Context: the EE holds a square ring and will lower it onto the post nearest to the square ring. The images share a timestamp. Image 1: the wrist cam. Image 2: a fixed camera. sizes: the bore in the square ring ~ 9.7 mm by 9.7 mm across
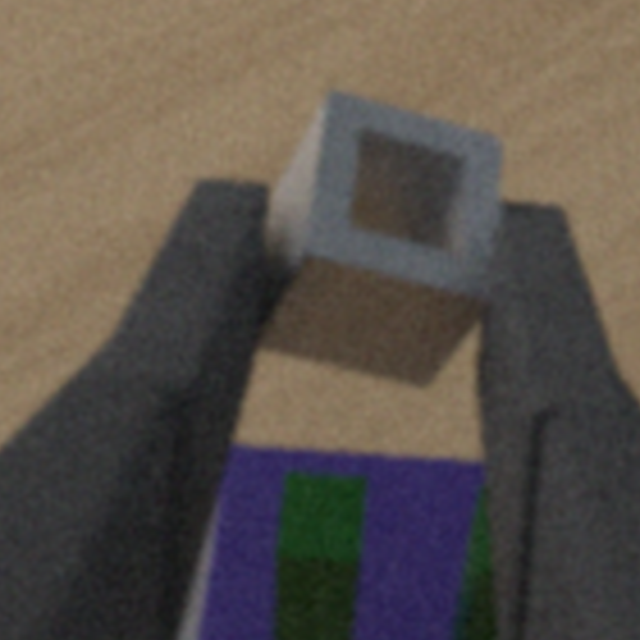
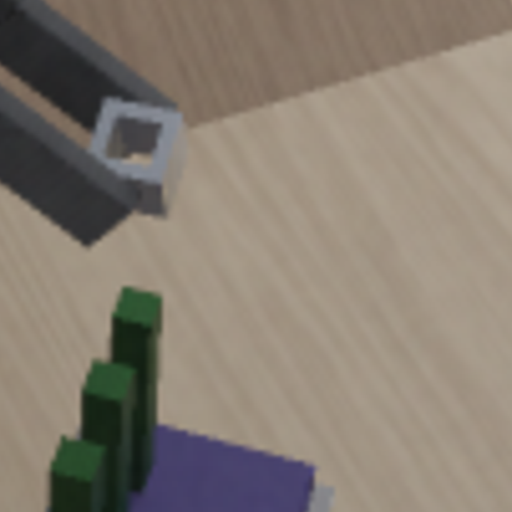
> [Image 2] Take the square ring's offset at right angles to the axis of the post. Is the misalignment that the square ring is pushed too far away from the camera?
No

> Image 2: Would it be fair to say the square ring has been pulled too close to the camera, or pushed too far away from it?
pulled

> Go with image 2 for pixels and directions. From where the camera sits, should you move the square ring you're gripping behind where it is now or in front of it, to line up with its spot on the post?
Behind

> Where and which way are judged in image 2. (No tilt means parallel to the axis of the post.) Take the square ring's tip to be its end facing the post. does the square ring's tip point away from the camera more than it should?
yes

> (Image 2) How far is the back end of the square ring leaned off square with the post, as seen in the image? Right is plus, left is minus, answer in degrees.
-7°

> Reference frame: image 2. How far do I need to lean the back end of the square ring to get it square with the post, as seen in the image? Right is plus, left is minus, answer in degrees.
7°
